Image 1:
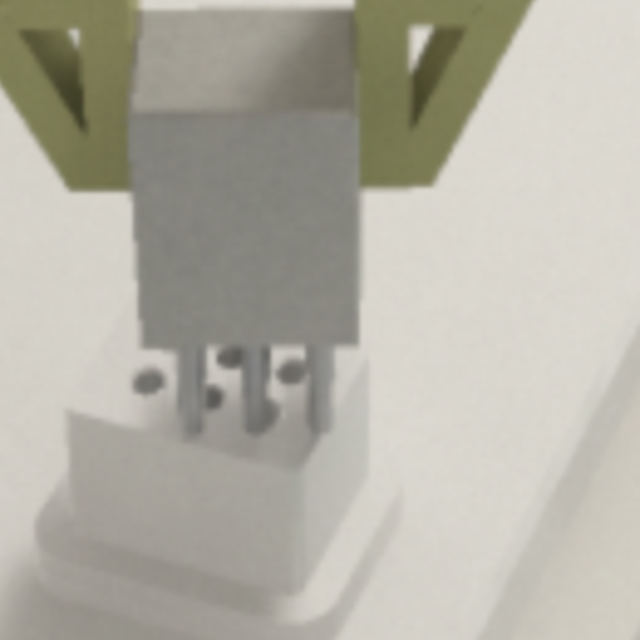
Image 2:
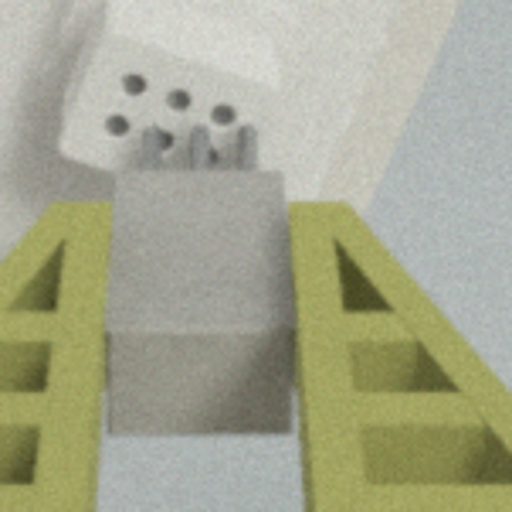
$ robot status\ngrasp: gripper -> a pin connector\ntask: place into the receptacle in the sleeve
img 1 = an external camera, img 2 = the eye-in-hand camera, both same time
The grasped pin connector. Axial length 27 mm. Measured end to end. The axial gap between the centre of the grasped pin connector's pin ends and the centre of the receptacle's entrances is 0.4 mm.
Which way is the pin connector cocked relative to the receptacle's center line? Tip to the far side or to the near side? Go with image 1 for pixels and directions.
far side

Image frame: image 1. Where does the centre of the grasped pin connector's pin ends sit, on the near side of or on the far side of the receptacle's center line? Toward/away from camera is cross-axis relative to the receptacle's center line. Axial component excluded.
near side

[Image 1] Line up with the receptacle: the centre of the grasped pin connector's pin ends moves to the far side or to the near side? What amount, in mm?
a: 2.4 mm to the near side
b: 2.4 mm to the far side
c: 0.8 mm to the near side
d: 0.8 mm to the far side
b

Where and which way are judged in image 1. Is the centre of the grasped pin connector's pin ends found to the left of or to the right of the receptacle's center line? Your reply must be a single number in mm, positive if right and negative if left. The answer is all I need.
2.1

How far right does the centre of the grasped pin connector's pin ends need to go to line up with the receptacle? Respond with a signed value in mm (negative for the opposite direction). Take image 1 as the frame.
-2.1

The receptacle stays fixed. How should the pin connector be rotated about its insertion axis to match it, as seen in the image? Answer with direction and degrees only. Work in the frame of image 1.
clockwise 21 degrees
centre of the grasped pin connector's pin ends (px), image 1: (258, 400)
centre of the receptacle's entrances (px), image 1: (219, 376)
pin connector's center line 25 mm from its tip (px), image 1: (244, 79)
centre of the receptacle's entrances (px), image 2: (169, 122)
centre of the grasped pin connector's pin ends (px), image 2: (200, 153)
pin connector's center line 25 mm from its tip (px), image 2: (200, 368)
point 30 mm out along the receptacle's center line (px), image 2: (171, 350)
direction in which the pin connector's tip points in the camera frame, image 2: [0.00, -0.37, 0.93]
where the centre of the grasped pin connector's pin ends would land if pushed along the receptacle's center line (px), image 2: (199, 150)
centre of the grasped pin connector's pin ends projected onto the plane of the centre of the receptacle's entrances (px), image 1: (258, 406)

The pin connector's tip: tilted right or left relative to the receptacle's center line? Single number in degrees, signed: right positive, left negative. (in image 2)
1

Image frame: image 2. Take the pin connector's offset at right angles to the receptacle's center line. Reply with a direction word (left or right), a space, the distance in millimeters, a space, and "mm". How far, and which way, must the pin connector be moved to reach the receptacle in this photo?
left 2.2 mm

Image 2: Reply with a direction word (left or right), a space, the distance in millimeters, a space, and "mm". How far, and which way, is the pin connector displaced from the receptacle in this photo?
right 2.2 mm
